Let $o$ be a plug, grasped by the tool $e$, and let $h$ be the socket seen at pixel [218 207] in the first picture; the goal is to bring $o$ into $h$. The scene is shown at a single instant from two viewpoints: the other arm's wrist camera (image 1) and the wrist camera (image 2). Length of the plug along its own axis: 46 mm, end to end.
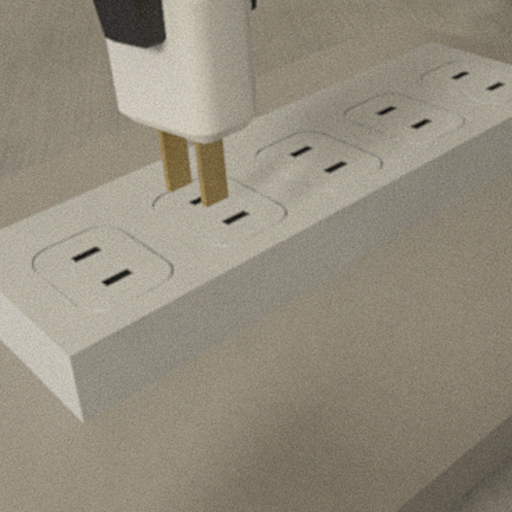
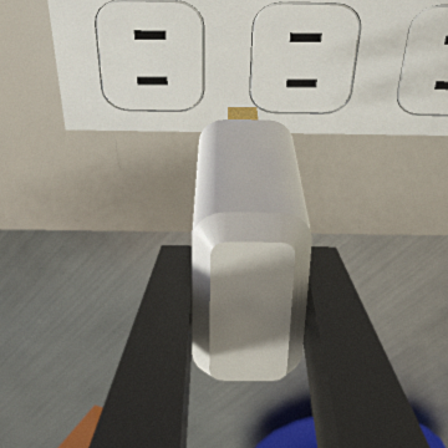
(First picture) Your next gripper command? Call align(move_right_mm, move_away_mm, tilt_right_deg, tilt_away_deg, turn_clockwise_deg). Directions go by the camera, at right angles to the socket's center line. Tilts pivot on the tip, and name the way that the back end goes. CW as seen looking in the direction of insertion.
align(4.9, 17.1, 4, -5, 0)
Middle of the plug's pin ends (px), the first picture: [197, 195]
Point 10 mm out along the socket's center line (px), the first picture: [217, 172]
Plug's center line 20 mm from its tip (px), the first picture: [185, 106]
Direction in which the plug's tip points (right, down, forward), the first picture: [0.13, 0.81, 0.57]
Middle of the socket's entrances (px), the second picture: [303, 60]
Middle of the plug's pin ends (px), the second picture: [241, 134]
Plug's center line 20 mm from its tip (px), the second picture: [244, 195]
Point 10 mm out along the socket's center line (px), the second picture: [309, 86]
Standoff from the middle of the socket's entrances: 14.0 mm
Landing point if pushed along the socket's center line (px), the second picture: [240, 95]
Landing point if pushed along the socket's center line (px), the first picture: [200, 247]
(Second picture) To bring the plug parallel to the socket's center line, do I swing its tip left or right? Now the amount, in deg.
1 deg right
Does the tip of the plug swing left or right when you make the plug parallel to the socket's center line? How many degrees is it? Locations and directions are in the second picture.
1 deg right
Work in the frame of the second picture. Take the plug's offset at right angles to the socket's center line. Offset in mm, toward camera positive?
-8.0 mm
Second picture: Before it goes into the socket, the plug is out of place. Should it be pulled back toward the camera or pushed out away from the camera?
Pulled back
